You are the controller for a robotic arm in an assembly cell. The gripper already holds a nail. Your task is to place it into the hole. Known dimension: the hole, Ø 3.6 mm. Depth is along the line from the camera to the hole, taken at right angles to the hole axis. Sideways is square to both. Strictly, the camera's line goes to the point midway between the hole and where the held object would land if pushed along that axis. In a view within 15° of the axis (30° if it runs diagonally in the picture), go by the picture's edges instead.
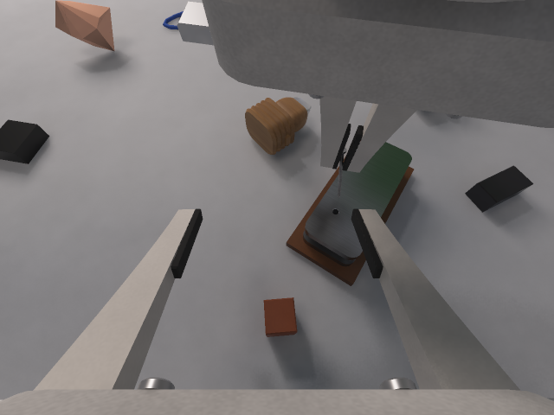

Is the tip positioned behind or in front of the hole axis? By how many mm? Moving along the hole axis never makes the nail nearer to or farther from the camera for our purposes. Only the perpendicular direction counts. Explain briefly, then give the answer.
Tip at (338, 197), hole at (335, 211)
Gap along the axis ≈ 2.5 mm
Pushed straight in, it lands at (337, 199)
Its miss has a component of 11.7 px away from the viewer
Scale that way ≈ 1.44 px/mm
Offset = 11.7 / 1.44 = 8.1 mm
So: 8.1 mm behind

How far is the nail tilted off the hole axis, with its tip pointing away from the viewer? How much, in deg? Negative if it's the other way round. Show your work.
Tip at (338, 197)
30 mm back along its center line: (341, 161)
If it were straight, that would be at (350, 168)
The difference has a component of 4.5 px away from the viewer
At about 1.57 px/mm, that's 4.5 / 1.57 = 2.9 mm
Its upper end leans asin(2.9 / 30) = 6° that way, so its tip points toward the viewer
So: -6

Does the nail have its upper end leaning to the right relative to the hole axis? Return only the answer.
no

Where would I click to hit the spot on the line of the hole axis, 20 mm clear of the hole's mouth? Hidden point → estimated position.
(343, 194)

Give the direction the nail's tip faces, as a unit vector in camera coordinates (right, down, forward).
[0.13, 0.60, 0.79]
